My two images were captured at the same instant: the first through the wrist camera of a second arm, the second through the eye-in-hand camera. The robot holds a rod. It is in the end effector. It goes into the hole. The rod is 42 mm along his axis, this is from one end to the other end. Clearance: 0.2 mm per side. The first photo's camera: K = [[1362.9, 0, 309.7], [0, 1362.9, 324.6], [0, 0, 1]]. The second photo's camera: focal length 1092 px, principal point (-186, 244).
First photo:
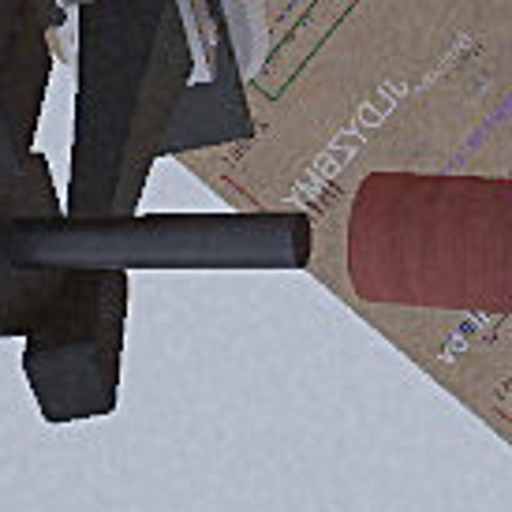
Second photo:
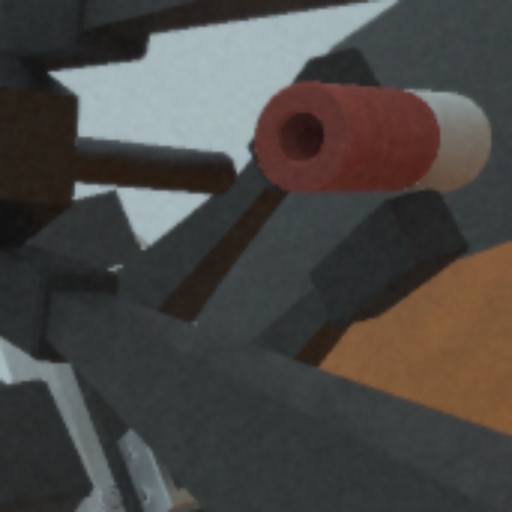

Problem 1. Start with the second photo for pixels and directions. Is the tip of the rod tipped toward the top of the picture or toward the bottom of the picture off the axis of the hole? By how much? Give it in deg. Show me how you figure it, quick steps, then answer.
Tip at (218, 173)
30 mm back along its center line: (4, 152)
If it were straight, that would be at (12, 171)
The difference has a component of 18.4 px toward the top of the picture
At about 10.12 px/mm, that's 18.4 / 10.12 = 1.8 mm
Its rear end leans asin(1.8 / 30) = 3° that way, so its tip points toward the bottom of the picture
Final answer: Down, 3°

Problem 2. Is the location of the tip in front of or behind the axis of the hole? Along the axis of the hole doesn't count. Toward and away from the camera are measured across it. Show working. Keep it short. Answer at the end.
The second photo: tip at (218, 173), hole at (299, 137)
The first photo: tip at (302, 239), hole at (367, 236)
Let g be the gap along the axis, d the offset away from the second photo's camera, and s the offset downward in the second photo
s ≈ 4.2 mm
In the second photo it looks 7.9 mm out along the axis: 0.58 g + 0.81 d - 0.02 s = 7.9
In the first photo it looks 5.5 mm out along the axis: 0.95 g + 0.27 d + 0.17 s = 5.5
Solving: g = 2.8 mm, d = 7.8 mm
Final answer: Behind

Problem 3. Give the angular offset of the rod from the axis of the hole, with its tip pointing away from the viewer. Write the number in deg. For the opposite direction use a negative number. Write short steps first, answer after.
If it were straight, the rod would be seen about 39° from end-on
It's seen about 42° from end-on
Its rear end leans 42 - 39 = 3° away from the viewer, so its tip points toward the viewer
Final answer: -3

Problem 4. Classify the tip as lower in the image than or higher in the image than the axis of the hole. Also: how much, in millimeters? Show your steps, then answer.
Tip at (218, 173), hole at (299, 137)
Gap along the axis ≈ 2.9 mm
Pushed straight in, it lands at (235, 173)
Its miss has a component of 38.2 px toward the bottom of the picture
Scale that way ≈ 9.07 px/mm
Offset = 38.2 / 9.07 = 4.2 mm
Final answer: Lower, 4.2 mm
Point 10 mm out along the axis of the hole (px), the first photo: (266, 229)
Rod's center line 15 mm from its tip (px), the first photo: (145, 241)
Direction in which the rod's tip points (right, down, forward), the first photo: [0.94, 0.01, -0.35]
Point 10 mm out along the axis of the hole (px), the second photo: (237, 134)
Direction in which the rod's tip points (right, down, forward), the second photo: [0.88, 0.04, 0.47]
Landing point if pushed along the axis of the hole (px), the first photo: (333, 242)
